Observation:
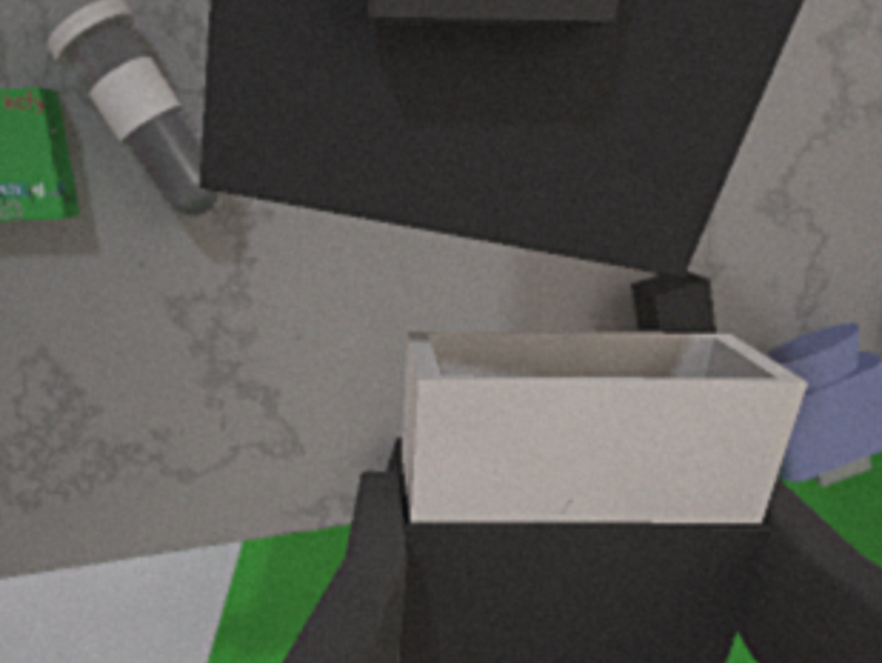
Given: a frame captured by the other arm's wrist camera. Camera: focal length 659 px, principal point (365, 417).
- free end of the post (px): (589, 354)
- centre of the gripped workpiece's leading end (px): (438, 210)
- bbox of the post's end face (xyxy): [407, 331, 807, 382]
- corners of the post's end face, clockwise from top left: (407, 331), (730, 334), (807, 382), (418, 379)
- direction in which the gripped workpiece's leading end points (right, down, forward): [-0.18, 0.85, 0.49]
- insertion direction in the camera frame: [-0.02, 0.90, 0.43]
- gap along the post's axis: 18 mm
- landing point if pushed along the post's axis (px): (429, 349)
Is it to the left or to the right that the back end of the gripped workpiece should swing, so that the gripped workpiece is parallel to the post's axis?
left
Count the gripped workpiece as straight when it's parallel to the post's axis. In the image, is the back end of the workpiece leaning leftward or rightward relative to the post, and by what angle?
Rightward, 10°
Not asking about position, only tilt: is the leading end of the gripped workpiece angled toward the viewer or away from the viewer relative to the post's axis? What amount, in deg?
2 degrees away
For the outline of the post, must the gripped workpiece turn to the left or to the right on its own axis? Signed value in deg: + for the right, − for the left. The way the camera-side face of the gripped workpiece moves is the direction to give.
0
